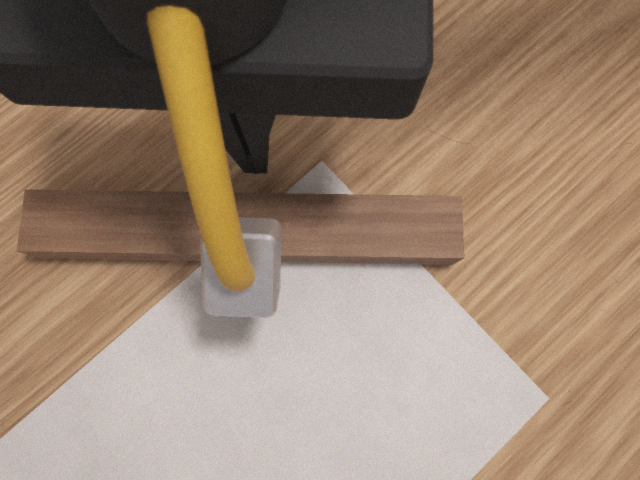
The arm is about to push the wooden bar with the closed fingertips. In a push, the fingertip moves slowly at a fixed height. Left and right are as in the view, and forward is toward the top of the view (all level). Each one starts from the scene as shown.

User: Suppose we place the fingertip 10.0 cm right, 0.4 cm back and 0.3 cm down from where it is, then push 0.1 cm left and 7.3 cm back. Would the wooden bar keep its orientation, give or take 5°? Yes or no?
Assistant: No

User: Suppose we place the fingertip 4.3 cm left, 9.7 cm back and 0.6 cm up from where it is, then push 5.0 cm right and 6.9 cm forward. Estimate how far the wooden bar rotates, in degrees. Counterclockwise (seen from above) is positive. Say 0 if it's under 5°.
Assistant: 0

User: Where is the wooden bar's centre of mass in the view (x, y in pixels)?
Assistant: (244, 228)
